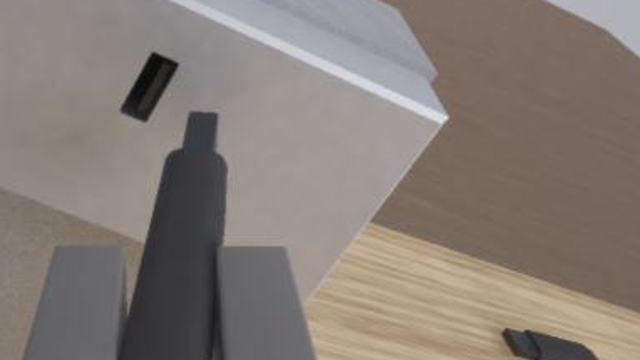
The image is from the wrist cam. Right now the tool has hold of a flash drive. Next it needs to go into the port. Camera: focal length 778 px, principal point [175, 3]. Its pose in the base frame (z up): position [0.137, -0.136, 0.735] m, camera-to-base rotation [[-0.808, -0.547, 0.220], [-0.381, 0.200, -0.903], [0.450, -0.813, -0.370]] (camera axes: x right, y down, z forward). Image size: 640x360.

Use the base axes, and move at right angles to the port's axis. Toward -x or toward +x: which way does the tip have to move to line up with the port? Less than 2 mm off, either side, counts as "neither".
+x
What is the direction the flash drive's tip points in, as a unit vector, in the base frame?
[0.31, -0.95, 0.01]
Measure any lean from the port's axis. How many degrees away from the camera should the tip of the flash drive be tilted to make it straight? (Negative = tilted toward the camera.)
-3°
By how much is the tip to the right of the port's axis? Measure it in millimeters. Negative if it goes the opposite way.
8.4
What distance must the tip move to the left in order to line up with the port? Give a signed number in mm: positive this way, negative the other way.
8.4
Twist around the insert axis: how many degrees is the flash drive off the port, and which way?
26°, counterclockwise
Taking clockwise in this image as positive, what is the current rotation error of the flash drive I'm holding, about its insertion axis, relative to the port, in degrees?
-26°
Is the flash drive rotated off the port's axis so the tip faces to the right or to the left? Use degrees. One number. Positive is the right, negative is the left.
7
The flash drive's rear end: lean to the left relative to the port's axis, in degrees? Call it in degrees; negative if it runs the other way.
7
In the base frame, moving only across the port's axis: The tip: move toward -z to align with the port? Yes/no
No
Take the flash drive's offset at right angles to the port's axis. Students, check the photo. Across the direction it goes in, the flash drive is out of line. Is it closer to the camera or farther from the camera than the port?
Farther
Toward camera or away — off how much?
5.8 mm away from the camera.
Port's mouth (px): [149, 87]
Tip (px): [202, 145]
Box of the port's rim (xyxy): [118, 50, 180, 123]
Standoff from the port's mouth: 7.4 mm
